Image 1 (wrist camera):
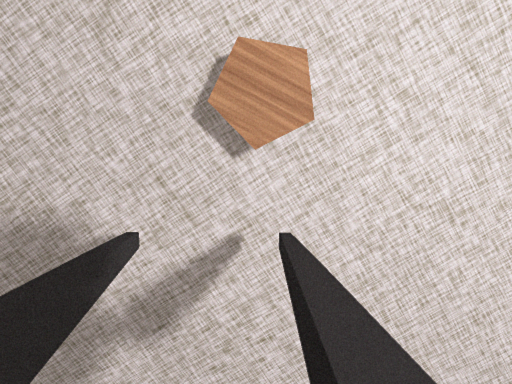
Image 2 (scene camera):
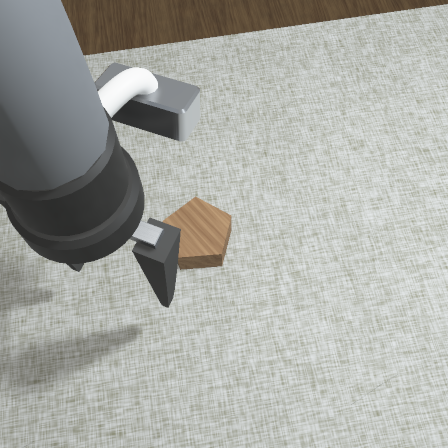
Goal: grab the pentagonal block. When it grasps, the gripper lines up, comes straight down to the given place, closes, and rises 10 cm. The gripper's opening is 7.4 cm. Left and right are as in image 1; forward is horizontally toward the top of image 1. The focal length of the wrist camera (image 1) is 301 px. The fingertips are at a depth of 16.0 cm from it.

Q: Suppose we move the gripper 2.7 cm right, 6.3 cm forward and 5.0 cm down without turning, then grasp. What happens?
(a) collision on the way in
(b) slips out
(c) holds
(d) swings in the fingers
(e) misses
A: c

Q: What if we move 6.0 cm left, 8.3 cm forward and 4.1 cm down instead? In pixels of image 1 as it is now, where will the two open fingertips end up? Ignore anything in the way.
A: (53, 86) and (176, 88)

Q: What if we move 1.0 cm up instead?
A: (132, 246) and (280, 246)

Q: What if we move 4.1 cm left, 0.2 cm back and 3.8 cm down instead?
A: (96, 222) and (210, 222)

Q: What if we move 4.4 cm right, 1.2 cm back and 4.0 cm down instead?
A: (227, 234) and (337, 235)
